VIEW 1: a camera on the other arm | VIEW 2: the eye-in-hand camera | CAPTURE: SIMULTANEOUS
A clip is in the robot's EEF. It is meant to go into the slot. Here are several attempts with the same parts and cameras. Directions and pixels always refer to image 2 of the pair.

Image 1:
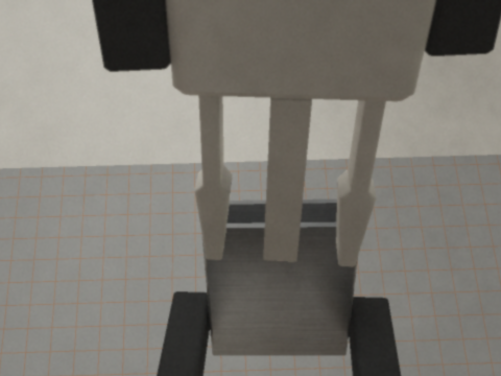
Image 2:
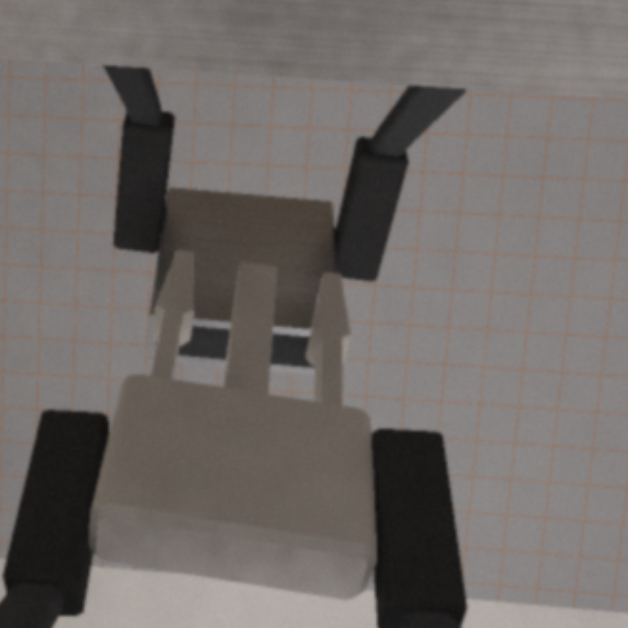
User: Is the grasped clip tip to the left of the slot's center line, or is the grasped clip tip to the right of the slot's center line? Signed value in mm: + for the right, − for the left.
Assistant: 1.7

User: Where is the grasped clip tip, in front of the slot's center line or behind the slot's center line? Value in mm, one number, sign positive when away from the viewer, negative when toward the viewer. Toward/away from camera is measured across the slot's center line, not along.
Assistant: -16.9

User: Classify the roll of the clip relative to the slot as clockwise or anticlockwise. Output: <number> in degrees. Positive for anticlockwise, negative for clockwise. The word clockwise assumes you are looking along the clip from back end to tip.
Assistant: -3

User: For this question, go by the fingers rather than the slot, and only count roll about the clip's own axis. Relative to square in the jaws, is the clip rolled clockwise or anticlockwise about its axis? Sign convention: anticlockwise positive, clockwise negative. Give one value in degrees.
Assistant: -6

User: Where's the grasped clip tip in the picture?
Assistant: [255, 279]

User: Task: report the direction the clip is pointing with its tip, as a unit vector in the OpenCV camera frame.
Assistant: [0.13, -0.63, 0.76]

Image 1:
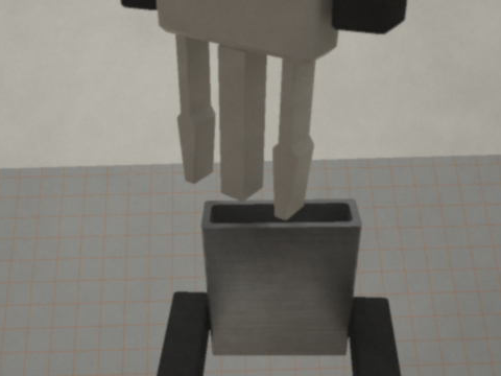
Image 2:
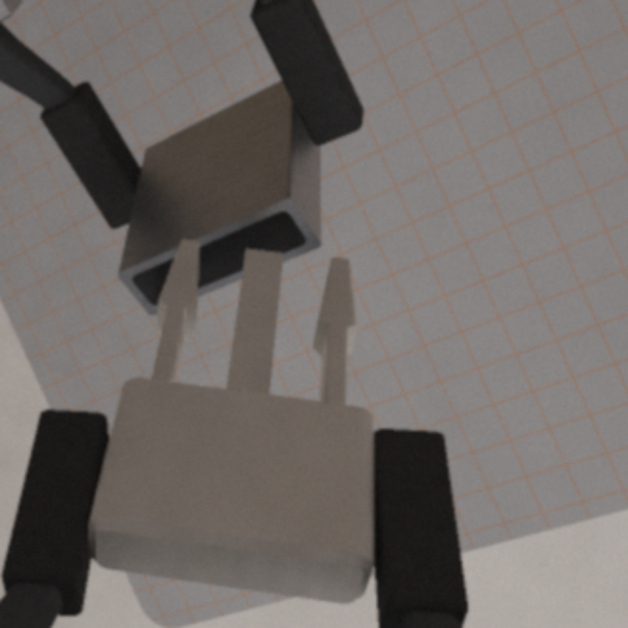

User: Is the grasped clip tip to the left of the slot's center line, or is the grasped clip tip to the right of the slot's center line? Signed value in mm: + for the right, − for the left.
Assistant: 6.7

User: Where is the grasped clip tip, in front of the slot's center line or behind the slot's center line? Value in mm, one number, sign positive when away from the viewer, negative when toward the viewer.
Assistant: -3.0

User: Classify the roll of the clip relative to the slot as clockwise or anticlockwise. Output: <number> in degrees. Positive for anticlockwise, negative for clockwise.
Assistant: -35

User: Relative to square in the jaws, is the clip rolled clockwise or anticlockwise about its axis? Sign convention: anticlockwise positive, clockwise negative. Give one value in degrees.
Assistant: -3

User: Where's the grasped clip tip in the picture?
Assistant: [262, 266]

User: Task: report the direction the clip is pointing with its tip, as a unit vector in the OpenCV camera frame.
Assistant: [0.15, -0.69, 0.71]

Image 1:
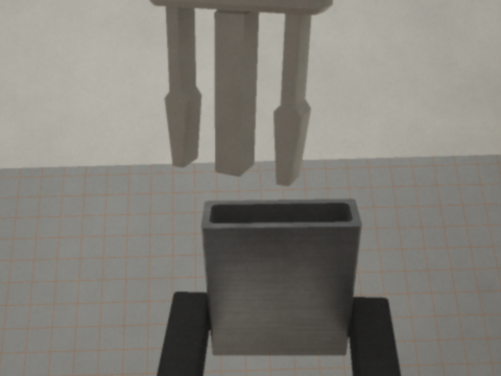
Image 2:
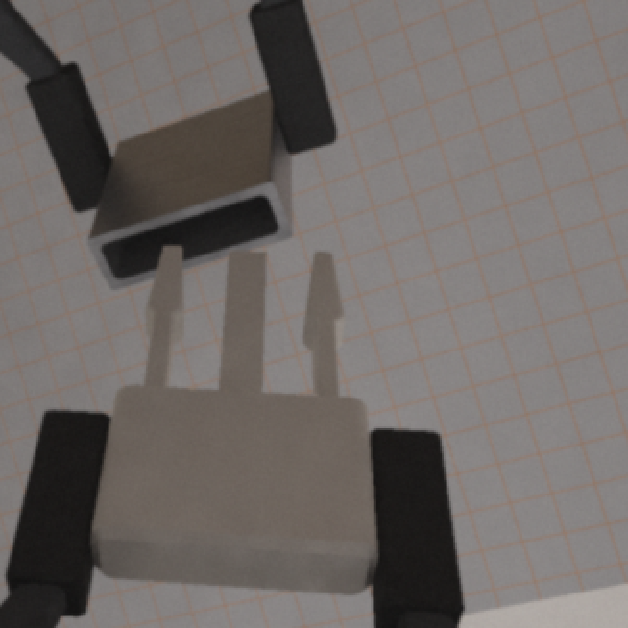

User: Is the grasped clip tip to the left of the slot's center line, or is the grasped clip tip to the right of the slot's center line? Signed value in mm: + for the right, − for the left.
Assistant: 8.9

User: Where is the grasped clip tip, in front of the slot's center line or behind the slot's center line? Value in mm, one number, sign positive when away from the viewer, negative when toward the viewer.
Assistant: -1.1

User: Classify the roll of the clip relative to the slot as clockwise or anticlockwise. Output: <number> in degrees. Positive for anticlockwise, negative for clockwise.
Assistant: -22

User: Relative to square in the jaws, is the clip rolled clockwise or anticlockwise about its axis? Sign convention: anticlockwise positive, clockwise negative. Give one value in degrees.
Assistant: 0

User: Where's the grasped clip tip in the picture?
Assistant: [246, 266]

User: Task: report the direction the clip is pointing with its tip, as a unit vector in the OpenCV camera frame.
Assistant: [0.10, -0.69, 0.72]
